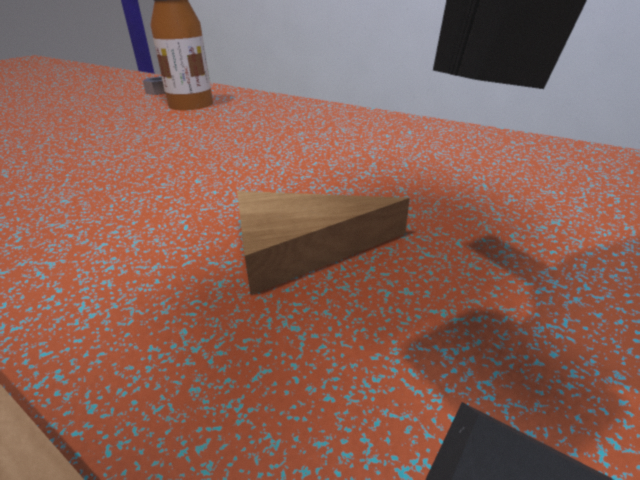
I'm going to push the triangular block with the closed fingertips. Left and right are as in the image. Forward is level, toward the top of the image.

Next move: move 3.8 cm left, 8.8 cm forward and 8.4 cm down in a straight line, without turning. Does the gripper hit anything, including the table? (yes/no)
yes
